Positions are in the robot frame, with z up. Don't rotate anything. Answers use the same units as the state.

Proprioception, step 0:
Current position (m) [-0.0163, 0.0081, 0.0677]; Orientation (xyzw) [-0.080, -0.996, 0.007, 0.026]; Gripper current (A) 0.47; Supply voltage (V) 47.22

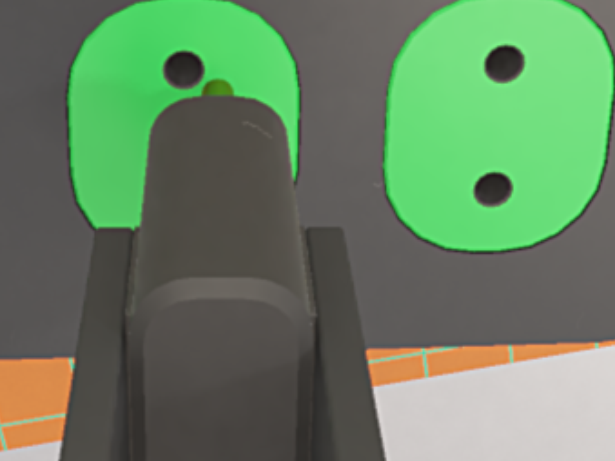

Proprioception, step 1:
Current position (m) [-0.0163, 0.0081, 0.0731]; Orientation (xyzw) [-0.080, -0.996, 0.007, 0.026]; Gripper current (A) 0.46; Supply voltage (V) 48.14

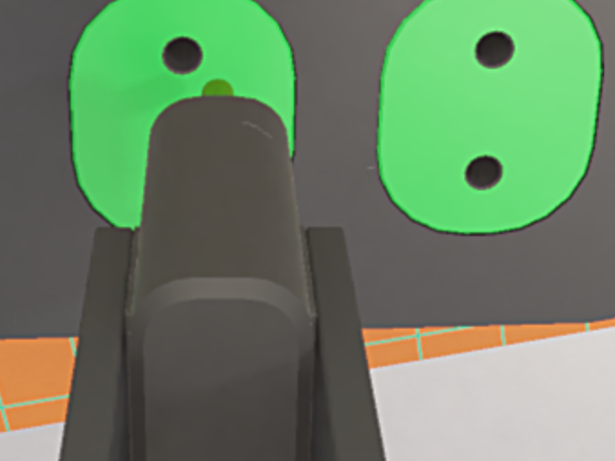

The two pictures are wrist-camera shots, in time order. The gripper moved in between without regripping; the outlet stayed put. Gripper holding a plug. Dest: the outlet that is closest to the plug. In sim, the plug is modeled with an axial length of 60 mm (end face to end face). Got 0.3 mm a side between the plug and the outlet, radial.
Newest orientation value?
[-0.080, -0.996, 0.007, 0.026]
